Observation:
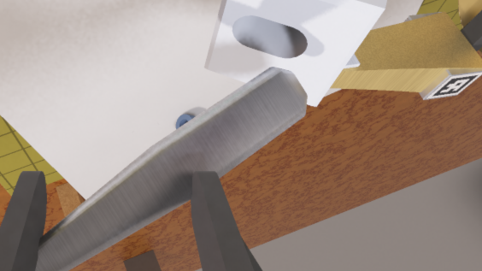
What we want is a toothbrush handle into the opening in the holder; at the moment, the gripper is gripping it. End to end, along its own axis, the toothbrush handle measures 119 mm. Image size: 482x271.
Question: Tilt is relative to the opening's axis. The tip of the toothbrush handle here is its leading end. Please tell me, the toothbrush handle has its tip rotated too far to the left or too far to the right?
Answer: Too far to the right.

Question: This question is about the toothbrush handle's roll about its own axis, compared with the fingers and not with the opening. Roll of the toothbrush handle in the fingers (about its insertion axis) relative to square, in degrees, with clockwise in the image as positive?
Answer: 24°

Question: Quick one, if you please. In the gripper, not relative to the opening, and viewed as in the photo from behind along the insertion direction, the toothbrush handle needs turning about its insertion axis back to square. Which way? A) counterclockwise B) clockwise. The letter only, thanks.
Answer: A

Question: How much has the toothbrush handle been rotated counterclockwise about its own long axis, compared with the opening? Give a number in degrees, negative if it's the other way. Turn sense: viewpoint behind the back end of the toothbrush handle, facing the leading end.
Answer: -25

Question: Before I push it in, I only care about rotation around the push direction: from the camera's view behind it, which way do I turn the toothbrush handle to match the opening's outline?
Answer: Counterclockwise

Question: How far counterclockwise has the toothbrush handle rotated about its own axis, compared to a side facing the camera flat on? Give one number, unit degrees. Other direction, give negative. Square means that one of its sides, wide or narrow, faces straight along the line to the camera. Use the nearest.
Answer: -8

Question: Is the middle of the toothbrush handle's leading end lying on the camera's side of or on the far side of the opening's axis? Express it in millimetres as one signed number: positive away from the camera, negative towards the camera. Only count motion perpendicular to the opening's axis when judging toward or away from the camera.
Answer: -2

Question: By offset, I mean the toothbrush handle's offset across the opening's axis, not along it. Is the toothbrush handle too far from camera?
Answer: No
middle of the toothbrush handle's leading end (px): (295, 85)
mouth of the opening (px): (268, 37)
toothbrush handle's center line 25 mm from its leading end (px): (231, 130)
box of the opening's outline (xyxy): [232, 15, 307, 58]
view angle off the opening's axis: 45°
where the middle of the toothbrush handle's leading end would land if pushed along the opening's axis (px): (309, 43)
